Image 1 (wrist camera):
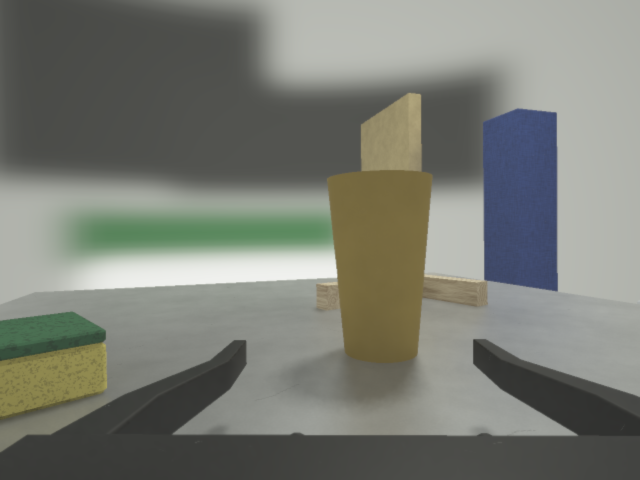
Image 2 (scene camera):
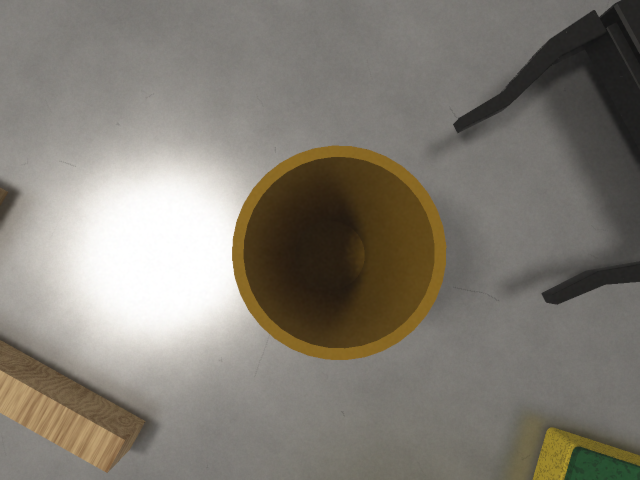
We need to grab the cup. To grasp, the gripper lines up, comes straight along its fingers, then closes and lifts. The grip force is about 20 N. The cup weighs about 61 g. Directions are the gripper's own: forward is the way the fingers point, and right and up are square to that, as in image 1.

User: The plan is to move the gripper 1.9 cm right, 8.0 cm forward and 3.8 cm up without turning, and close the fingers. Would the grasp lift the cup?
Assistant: Yes

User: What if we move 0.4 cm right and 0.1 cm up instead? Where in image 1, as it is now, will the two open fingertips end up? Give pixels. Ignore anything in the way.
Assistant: (256, 350) and (483, 349)

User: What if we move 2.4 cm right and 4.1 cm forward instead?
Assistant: (310, 328) and (491, 327)
